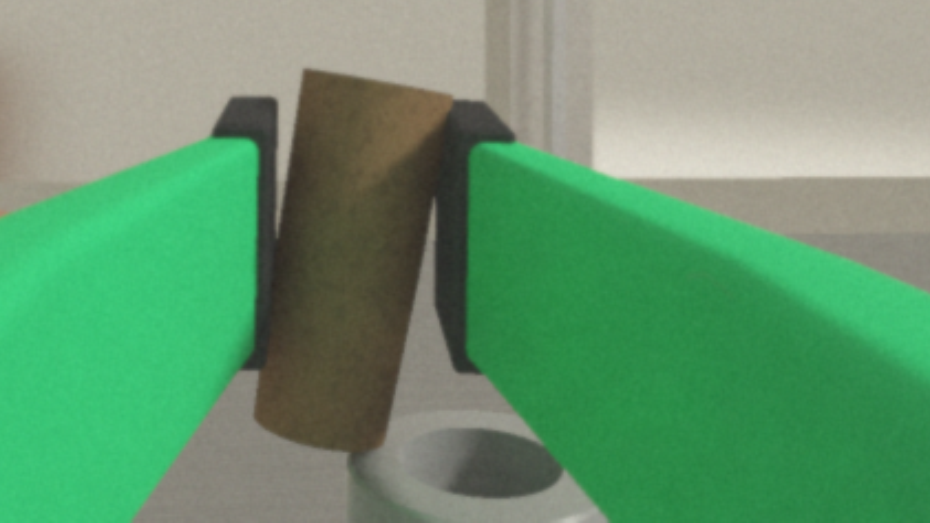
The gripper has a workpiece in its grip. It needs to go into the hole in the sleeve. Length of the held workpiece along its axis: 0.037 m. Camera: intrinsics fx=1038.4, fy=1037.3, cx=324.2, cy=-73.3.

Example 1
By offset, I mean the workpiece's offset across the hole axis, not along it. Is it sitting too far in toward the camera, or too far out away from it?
Too far out away from it
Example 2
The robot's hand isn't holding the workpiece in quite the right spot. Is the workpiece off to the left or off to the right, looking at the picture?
It's off to the left.
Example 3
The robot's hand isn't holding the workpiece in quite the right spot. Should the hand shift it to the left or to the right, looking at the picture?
It should shift it to the right.
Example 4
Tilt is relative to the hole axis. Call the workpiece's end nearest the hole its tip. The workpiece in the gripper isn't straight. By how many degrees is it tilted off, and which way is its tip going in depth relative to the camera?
5.5°, tip toward the camera
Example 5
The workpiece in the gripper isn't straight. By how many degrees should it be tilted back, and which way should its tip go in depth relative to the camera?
5.5°, tip away from the camera
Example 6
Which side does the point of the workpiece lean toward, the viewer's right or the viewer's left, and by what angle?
The viewer's left, 8.8°
